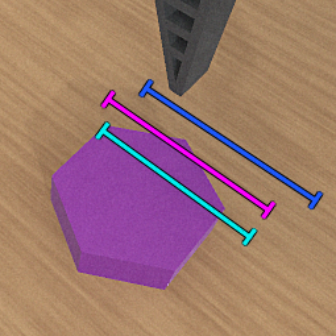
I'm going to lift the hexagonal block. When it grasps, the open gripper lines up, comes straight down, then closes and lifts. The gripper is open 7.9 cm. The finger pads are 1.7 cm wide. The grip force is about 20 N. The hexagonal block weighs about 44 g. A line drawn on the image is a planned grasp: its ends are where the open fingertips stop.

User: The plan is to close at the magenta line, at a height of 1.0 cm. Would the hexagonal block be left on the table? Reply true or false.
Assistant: true
